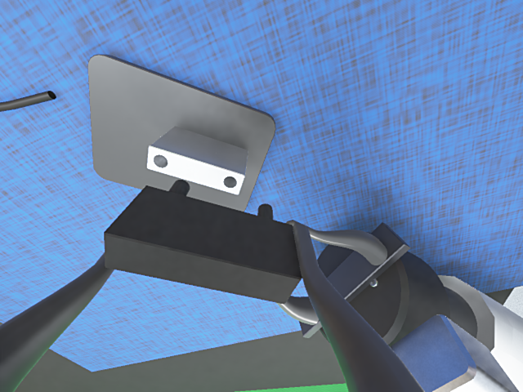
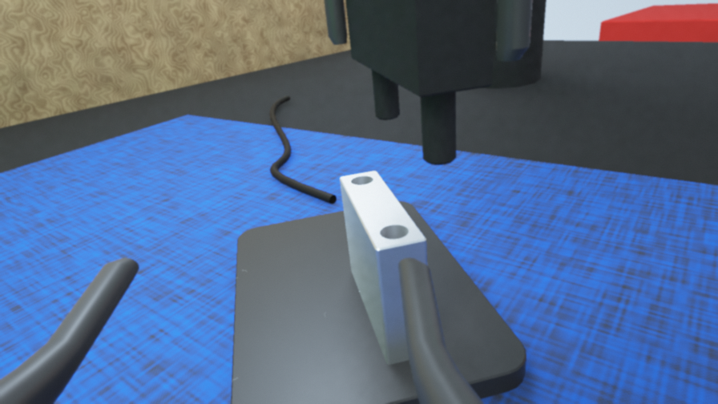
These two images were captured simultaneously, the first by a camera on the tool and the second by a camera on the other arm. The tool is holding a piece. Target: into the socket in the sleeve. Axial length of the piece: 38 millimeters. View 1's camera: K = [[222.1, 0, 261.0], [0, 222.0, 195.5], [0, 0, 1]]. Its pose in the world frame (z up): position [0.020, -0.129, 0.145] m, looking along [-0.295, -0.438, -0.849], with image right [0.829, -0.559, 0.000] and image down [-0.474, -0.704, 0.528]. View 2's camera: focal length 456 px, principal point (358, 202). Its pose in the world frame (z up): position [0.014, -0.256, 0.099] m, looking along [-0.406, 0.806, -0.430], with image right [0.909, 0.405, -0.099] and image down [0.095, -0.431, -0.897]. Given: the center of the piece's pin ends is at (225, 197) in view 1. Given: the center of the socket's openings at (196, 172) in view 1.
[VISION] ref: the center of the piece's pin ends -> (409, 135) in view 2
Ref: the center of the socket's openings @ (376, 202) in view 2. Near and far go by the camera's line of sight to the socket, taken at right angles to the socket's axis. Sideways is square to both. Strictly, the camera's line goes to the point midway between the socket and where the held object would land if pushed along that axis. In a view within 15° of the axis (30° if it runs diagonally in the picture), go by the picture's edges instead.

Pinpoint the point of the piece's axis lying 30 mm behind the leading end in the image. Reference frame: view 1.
(211, 251)
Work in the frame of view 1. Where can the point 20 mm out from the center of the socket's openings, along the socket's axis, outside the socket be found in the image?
(184, 192)
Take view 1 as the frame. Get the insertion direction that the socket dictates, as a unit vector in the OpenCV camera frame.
[0.00, -0.53, 0.85]
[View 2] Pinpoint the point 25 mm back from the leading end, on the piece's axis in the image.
(403, 18)
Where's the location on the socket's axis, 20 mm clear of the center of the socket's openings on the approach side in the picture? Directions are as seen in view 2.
(369, 134)
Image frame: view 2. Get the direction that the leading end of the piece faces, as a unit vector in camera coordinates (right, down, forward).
[0.10, 0.90, 0.43]
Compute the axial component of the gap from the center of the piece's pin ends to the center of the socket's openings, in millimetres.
23.6 mm
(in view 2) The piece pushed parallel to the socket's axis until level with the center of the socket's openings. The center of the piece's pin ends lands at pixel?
(414, 226)
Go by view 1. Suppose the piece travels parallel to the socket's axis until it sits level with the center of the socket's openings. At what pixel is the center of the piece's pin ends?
(231, 172)
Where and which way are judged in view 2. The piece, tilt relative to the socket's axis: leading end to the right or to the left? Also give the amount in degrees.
0°
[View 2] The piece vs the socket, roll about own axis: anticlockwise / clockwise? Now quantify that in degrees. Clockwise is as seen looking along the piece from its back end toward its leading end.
Anticlockwise, 1°
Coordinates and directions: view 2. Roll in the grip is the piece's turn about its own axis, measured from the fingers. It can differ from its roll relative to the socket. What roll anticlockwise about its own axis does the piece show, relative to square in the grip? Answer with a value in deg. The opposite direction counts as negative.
-19
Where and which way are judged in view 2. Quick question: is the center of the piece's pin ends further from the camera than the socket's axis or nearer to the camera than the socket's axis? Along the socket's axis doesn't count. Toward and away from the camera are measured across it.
Nearer
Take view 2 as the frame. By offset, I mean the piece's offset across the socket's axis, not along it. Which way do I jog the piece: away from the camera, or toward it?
away
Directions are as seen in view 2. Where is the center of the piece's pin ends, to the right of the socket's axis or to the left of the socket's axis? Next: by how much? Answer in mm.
Right, 9.7 mm
